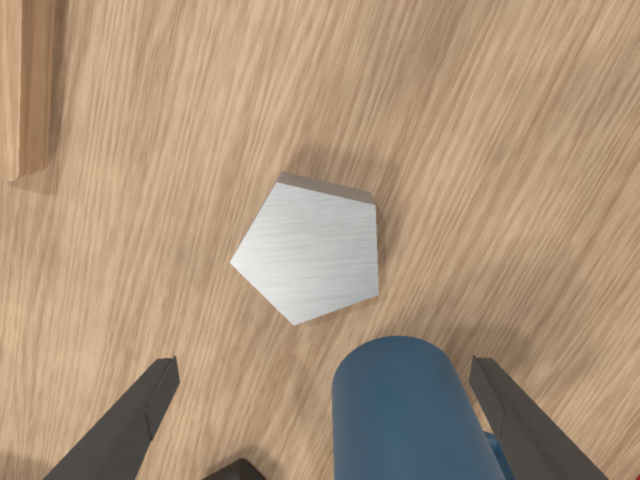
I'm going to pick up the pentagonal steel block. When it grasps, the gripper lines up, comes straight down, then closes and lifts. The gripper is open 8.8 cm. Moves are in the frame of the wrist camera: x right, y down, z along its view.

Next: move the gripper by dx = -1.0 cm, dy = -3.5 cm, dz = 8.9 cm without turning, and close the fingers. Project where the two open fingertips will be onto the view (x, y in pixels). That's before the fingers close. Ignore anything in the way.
(217, 248) and (389, 247)

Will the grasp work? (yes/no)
yes

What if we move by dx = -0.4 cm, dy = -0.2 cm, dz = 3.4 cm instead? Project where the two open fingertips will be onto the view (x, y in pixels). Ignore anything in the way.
(197, 336) and (429, 336)

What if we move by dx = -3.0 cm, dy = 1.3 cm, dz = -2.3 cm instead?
(28, 447) and (383, 447)

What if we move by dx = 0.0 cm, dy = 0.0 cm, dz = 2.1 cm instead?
(198, 351) and (449, 350)

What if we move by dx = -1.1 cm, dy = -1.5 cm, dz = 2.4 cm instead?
(171, 307) and (417, 306)

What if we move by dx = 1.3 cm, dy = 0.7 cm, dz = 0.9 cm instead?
(228, 383) and (502, 382)

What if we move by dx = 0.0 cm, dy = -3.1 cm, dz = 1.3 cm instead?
(191, 264) and (456, 263)

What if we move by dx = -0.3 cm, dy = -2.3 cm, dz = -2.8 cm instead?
(123, 307) and (498, 306)
